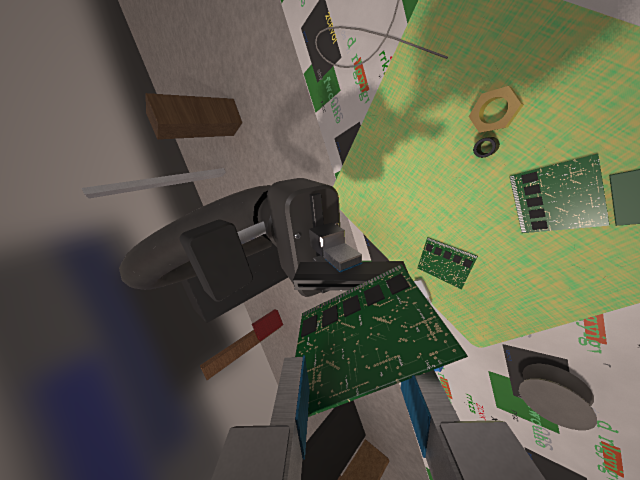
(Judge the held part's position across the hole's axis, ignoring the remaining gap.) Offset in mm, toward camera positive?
3.0 mm

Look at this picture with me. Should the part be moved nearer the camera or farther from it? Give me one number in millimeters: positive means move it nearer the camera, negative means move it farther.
-3.0 mm

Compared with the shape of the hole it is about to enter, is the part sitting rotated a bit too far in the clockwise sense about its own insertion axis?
No

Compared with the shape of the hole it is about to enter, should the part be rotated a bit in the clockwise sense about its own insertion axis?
Yes

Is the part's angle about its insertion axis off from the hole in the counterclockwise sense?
Yes.

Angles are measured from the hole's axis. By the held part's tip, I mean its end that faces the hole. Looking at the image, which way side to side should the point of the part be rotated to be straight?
Right

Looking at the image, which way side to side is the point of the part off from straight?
Left

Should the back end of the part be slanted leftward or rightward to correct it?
It should be slanted leftward.

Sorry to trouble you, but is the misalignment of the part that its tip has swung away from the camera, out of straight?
Yes

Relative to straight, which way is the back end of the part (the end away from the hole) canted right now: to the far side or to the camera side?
Camera side

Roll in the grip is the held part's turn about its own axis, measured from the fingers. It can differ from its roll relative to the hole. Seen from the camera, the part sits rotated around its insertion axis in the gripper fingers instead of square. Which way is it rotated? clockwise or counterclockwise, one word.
counterclockwise

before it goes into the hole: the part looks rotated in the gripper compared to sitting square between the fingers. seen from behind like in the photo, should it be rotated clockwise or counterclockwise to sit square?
clockwise

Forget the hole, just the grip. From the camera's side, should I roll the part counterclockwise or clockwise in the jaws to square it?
clockwise
